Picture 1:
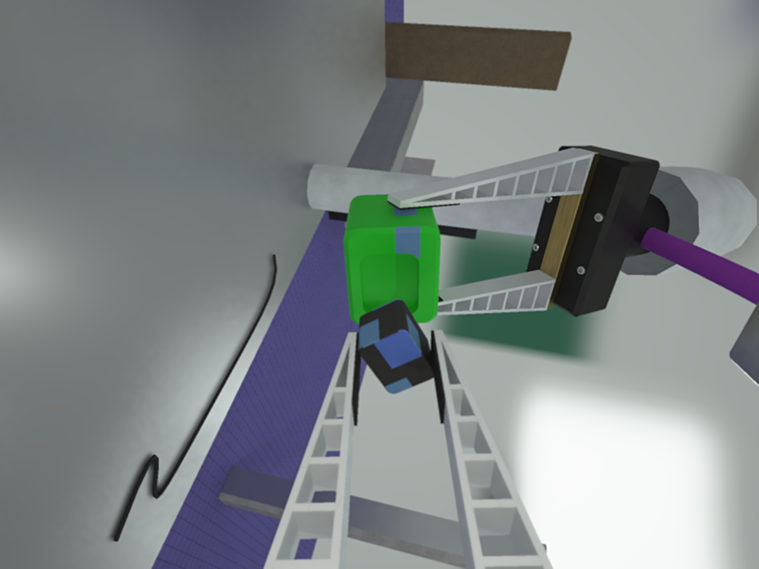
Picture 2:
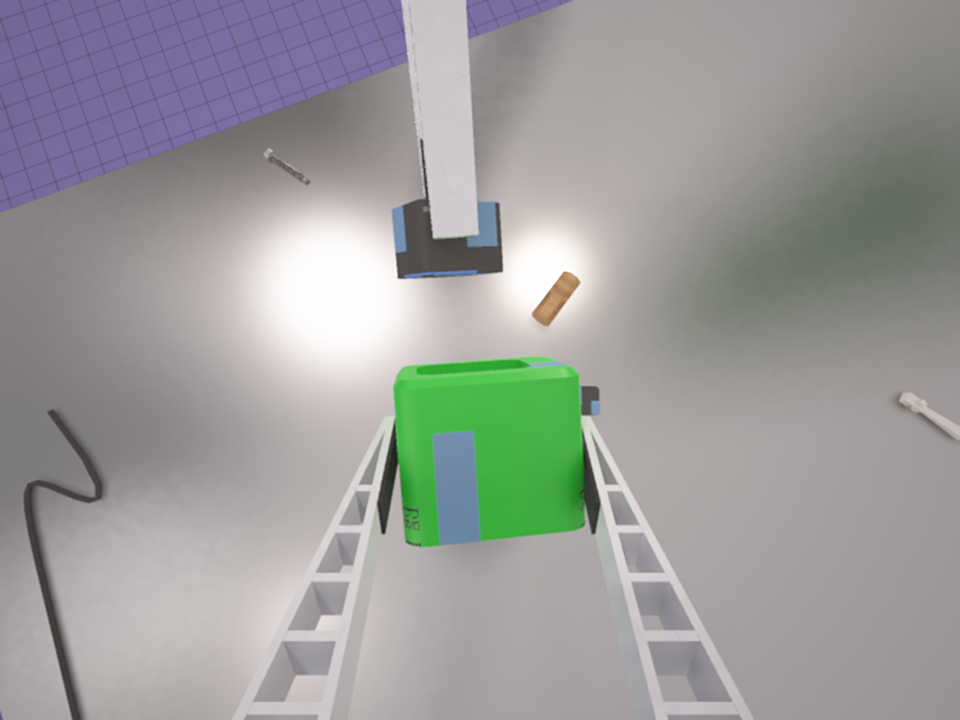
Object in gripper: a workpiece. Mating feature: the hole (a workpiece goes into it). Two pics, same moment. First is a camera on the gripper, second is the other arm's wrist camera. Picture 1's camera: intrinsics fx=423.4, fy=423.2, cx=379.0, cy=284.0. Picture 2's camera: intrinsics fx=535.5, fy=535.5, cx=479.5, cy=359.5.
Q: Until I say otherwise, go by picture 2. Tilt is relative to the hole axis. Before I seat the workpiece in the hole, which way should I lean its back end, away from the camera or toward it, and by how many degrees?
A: Away from the camera, by 2 degrees.

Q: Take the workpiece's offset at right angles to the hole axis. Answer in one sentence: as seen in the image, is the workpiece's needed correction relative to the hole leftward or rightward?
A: Its needed correction is rightward.

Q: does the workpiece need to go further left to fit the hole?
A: no

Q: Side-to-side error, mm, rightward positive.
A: -4.6 mm

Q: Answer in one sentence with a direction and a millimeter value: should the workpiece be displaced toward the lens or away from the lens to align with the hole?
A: It should be displaced 1.5 mm away from the lens.

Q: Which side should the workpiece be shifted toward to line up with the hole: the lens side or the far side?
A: the far side

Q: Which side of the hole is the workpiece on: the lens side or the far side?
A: the lens side
